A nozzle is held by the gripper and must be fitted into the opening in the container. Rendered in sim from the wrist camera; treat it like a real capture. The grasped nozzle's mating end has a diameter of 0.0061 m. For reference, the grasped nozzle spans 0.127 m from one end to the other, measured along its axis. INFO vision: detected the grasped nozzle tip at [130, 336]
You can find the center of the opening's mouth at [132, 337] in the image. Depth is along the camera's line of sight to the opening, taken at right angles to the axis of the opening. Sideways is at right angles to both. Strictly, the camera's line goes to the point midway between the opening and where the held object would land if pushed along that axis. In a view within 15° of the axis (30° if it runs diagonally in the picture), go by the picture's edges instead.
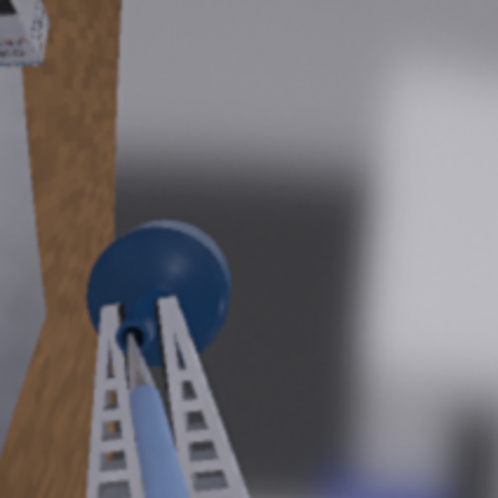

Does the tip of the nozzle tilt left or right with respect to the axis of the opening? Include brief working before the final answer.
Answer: Tip at [130, 336]
50 mm back along its center line: [143, 396]
If it were straight, that would be at [95, 394]
The difference has a component of 43.1 px right
At about 4.91 px/mm, that's 43.1 / 4.91 = 8.8 mm
Its rear end leans asin(8.8 / 50) = 10° that way, so its tip points left
=> left
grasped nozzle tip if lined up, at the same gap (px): [130, 341]
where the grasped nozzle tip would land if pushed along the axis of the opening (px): [132, 332]
